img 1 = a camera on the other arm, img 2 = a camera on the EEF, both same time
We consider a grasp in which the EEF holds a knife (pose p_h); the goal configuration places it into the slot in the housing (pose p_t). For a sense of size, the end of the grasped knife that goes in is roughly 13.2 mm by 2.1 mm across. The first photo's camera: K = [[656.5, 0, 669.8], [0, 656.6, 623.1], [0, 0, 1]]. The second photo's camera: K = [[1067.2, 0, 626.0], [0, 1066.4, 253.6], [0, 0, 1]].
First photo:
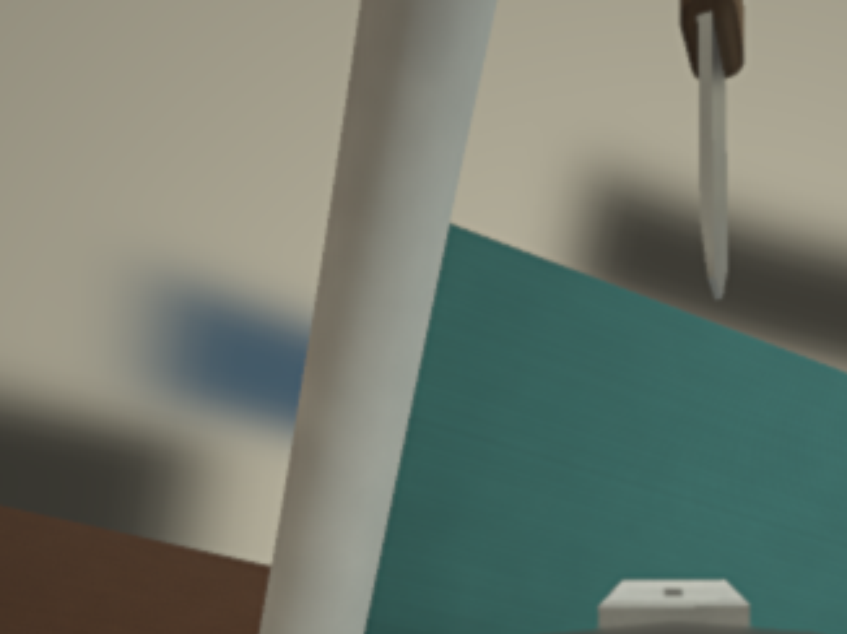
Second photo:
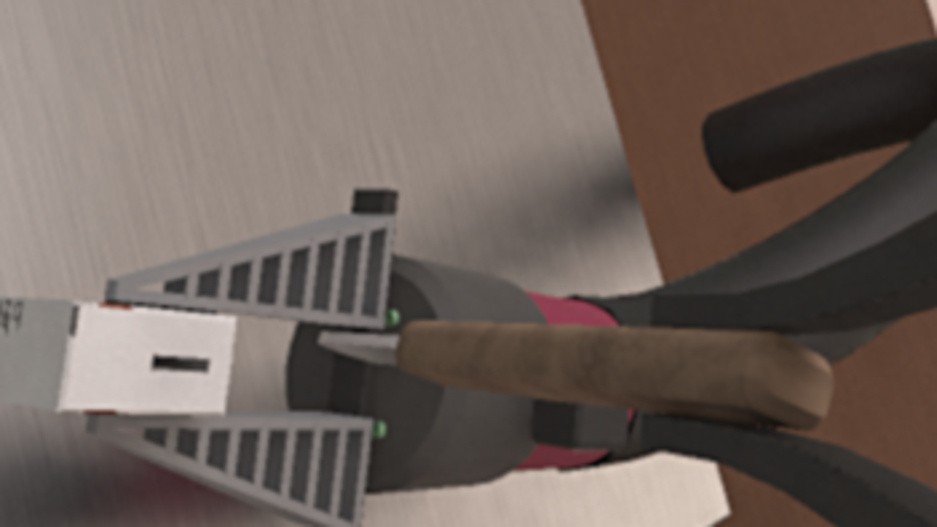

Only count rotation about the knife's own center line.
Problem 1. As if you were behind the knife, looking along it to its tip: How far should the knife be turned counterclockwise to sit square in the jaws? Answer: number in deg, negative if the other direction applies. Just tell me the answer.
15

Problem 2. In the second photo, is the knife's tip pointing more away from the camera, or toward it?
Away

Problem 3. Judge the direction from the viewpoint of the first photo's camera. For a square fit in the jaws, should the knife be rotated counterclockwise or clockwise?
Clockwise
